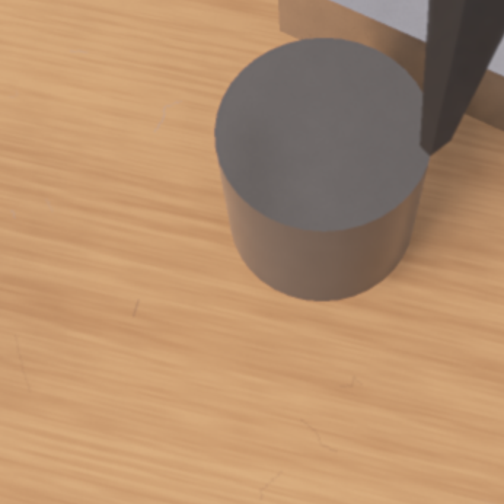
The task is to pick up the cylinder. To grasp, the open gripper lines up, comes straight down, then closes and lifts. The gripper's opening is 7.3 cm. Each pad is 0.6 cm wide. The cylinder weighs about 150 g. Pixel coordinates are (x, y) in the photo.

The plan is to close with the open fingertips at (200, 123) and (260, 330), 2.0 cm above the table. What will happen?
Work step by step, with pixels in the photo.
Way in: clear.
The fingers overlap it by 3.8 cm from their tips.
They only catch its edge, so the first finger pushes it aside.
Answer: A finger catches its edge, and pushes it aside.
